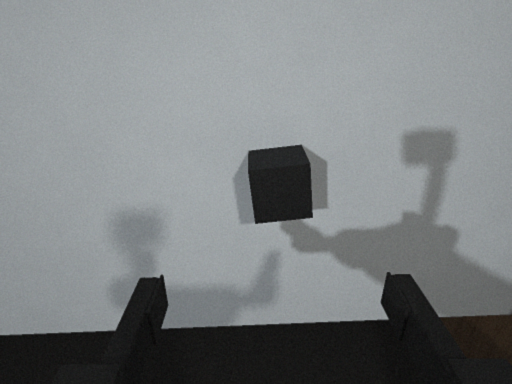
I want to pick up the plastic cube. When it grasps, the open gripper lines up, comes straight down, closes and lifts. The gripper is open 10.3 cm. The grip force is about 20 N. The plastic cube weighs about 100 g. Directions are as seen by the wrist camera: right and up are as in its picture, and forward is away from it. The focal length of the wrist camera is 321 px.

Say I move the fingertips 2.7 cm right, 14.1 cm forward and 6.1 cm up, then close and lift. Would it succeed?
Yes.
